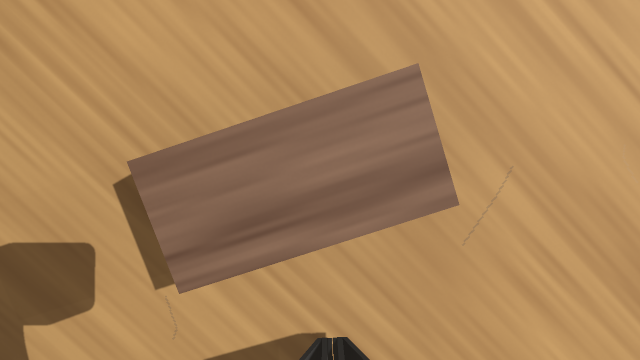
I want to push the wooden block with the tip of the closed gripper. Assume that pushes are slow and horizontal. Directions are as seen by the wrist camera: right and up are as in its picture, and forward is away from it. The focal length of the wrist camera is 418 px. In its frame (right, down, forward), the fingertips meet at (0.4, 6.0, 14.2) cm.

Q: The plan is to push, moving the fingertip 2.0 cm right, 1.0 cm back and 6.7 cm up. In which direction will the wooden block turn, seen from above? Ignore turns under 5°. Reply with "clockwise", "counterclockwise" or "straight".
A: counterclockwise

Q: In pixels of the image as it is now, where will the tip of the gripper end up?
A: (398, 157)

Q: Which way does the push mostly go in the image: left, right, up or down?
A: up
